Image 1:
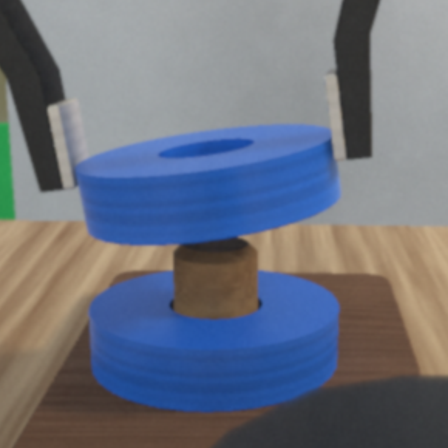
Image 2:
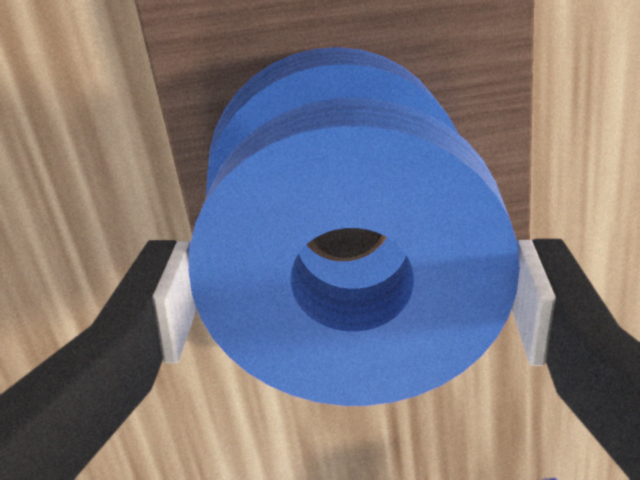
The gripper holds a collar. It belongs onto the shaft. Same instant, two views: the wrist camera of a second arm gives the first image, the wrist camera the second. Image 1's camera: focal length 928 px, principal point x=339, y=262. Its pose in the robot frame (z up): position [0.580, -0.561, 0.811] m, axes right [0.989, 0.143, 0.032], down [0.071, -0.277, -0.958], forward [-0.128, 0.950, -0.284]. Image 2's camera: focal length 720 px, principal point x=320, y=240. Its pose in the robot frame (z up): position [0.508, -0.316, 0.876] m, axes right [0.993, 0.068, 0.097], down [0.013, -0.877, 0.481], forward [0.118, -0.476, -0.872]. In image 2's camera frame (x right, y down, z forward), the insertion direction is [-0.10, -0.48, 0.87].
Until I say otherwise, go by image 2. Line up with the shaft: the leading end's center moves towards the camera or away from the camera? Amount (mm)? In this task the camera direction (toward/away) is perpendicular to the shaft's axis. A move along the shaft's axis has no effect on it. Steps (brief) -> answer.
Image 2: leading end at x=352, y=241, shaft at x=347, y=225
Image 1: leading end at x=215, y=209, shaft at x=215, y=243
Let g be the gap along the axis, d the offset away from image 2's camera, and s the offset to the right in image 2
s ≈ 0.1 mm
In image 2 it looks 3.0 mm out along the axis: 0.48 g + 0.88 d = 3.0
In image 1 it looks 7.1 mm out along the axis: 0.96 g - 0.27 d + 0.02 s = 7.1
Solving: g = 7.2 mm, d = -0.5 mm
So: Away, 0.5 mm
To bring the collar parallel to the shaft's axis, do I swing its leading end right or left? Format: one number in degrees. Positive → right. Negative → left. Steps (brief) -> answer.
Leading end at x=352, y=241
10 mm back along its center line: x=352, y=271
If it were straight, that would be at x=360, y=270
The difference has a component of 8.7 px left
At about 6.06 px/mm, that's 8.7 / 6.06 = 1.4 mm
Its back end leans asin(1.4 / 10) = 8° that way, so its leading end points right
So: -8
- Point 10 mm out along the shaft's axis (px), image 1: x=215, y=197
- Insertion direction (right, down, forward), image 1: [-0.03, 0.96, 0.28]
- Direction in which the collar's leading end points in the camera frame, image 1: [0.11, 0.95, 0.29]
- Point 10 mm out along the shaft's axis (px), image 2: x=354, y=251
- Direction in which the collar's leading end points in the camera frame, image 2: [0.05, -0.49, 0.87]
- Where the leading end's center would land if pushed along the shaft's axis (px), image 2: x=347, y=222
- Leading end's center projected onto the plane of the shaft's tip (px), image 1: x=216, y=242
